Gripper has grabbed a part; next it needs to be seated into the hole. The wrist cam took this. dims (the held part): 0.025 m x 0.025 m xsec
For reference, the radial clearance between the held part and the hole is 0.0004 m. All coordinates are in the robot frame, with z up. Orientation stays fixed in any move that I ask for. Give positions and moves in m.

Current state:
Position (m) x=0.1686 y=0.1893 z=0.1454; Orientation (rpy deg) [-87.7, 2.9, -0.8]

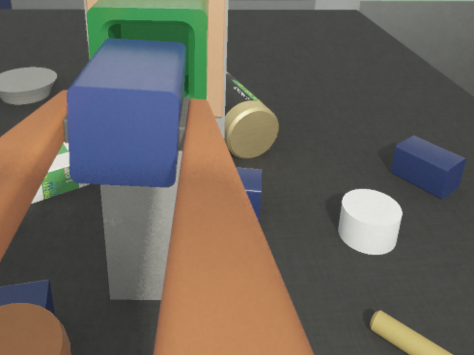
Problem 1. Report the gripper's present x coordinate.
0.1686 m
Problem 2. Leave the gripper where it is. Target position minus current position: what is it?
x=0.0000 y=0.0000 z=0.0000
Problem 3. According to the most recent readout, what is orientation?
[-87.7, 2.9, -0.8]
